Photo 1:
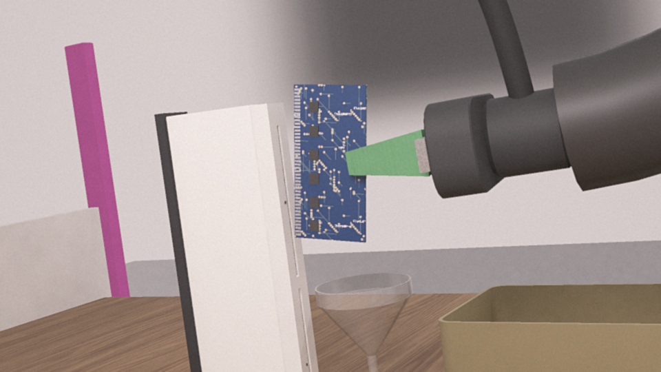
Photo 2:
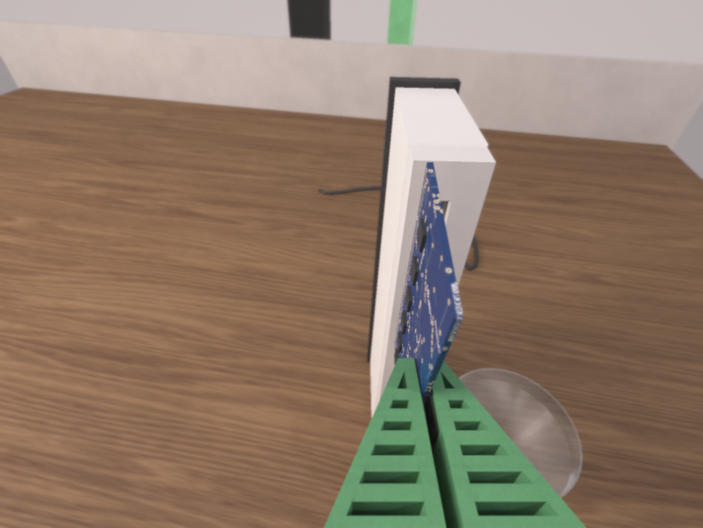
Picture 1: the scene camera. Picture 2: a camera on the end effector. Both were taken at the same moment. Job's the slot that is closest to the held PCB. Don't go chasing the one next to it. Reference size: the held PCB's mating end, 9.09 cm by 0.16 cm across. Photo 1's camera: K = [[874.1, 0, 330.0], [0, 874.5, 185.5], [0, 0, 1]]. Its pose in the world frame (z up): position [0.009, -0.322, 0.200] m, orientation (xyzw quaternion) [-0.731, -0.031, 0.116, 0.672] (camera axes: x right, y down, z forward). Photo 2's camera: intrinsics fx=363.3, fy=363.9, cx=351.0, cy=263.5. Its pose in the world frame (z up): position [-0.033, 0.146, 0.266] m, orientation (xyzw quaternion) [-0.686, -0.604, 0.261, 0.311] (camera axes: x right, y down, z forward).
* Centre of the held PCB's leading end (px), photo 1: (294, 161)
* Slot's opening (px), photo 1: (288, 201)
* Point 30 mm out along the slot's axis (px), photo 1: (333, 197)
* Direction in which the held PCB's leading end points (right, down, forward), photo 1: [-0.93, -0.05, 0.35]
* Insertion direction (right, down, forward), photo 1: [-0.93, 0.09, 0.36]
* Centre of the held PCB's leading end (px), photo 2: (408, 275)
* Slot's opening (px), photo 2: (424, 297)
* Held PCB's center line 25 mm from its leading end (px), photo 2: (414, 341)
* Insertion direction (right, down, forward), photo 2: [0.02, -0.67, 0.74]
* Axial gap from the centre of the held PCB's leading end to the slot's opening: 12 mm
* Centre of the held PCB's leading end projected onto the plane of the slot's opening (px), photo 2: (405, 252)
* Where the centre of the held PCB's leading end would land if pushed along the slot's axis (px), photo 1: (275, 163)
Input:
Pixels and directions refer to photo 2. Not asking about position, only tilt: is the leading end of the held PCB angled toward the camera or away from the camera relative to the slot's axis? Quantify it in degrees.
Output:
Toward, 8°
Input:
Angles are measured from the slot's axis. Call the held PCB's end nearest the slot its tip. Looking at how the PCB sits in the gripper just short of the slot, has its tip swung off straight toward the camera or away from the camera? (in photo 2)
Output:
Its tip has swung 8° toward the camera.
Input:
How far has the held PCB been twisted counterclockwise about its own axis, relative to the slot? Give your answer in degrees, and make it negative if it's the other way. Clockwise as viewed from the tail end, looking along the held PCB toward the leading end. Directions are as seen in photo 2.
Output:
1
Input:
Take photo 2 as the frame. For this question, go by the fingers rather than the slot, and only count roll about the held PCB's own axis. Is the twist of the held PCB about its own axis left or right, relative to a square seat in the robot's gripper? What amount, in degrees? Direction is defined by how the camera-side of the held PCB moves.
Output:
0°
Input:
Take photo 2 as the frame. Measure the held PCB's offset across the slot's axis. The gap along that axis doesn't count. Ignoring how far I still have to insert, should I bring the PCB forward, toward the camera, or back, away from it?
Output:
I should bring it back.
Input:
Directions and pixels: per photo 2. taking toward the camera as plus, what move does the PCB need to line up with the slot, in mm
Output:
-26 mm
